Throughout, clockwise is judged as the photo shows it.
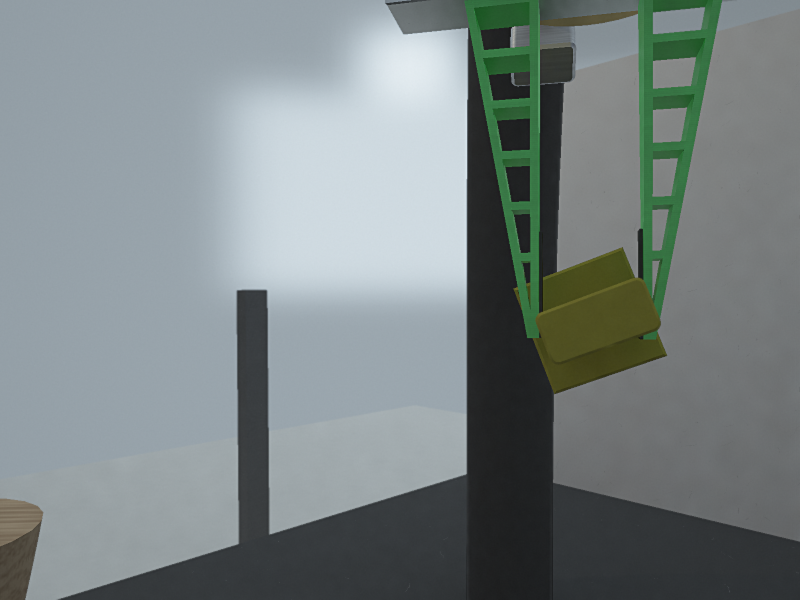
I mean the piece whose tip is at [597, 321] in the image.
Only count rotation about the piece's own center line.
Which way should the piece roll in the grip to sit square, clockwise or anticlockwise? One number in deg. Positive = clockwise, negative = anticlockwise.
20.9
